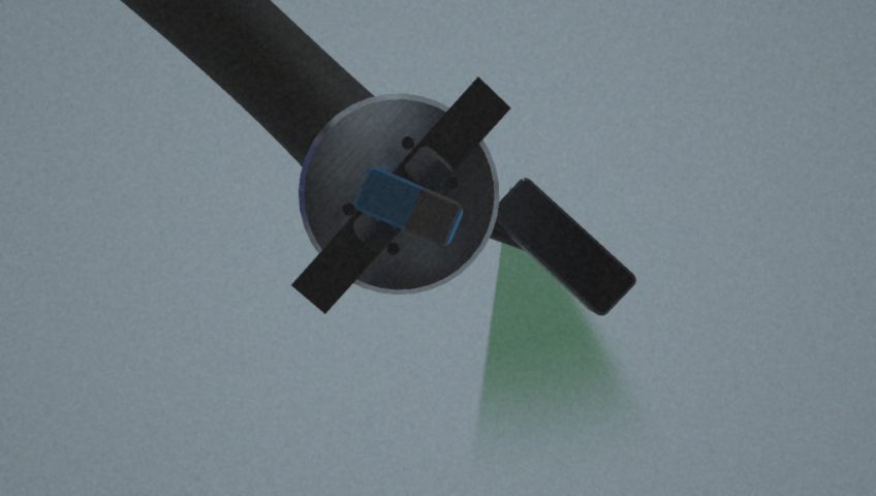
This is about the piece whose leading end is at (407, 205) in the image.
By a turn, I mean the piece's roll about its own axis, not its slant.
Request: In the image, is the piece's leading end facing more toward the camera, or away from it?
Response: Toward

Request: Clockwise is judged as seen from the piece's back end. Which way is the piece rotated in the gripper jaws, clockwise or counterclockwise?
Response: Clockwise

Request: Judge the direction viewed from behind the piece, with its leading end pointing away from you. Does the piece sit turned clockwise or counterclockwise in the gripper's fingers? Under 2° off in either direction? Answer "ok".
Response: Clockwise
